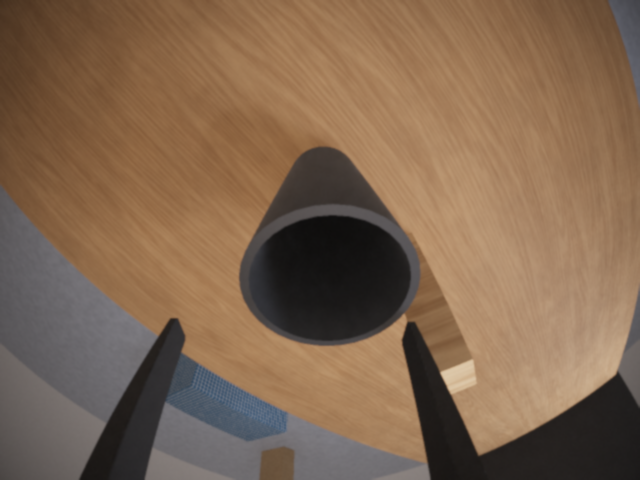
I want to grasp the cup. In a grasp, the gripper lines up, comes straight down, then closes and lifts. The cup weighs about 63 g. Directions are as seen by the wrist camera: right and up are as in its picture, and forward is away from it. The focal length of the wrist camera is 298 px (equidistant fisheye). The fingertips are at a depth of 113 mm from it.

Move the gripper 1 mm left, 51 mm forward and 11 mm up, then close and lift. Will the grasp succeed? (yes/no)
no
